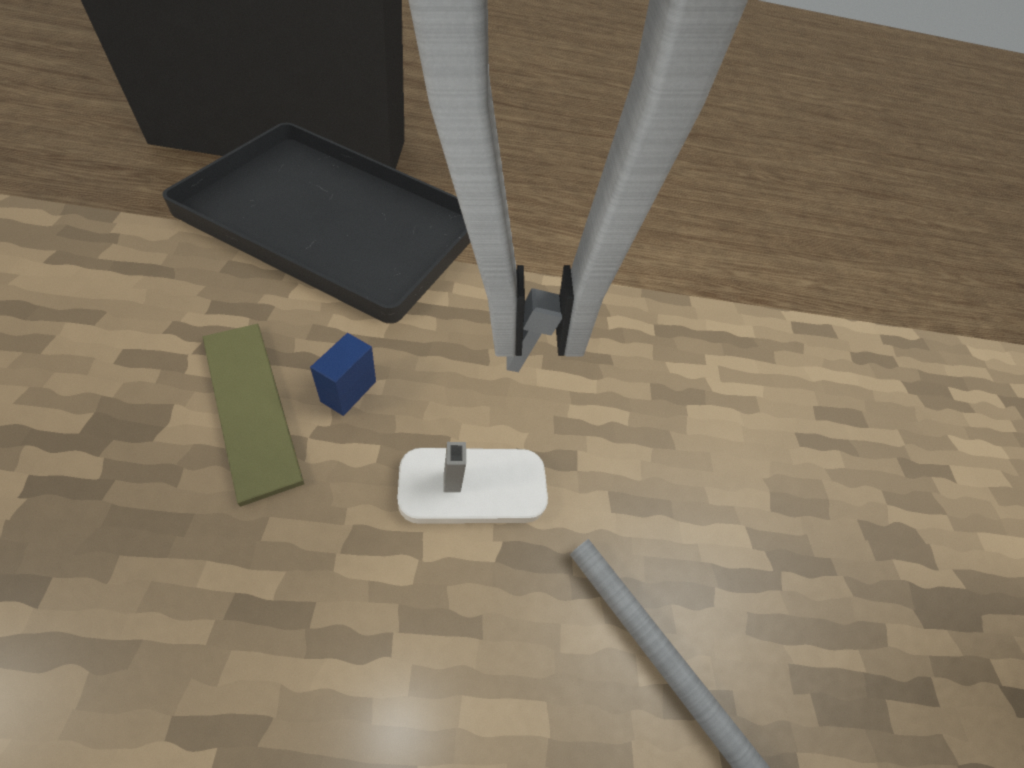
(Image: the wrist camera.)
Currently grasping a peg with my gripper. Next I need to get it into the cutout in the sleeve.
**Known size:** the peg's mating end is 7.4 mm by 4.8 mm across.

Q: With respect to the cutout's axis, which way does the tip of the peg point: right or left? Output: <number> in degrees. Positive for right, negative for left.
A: -10

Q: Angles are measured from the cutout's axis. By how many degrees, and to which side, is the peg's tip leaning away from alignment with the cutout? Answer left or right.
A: 10 degrees, left

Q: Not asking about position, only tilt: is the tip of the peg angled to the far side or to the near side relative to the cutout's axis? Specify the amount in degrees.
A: Near side, 2 deg

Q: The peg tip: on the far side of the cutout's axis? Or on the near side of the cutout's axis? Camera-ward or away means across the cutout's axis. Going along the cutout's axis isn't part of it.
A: Far side

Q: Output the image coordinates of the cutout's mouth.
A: [456, 453]

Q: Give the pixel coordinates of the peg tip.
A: [512, 363]

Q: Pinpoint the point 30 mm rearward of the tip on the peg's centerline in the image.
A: [541, 312]

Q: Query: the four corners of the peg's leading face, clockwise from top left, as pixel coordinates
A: [506, 354], [518, 357], [518, 372], [506, 370]

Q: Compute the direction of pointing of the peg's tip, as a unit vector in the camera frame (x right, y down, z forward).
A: [-0.31, 0.55, 0.78]

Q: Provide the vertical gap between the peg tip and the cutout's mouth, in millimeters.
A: 68.5 mm

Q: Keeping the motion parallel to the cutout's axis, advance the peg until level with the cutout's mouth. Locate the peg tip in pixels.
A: [490, 445]

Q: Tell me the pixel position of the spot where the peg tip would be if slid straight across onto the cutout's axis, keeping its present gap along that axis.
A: [468, 371]
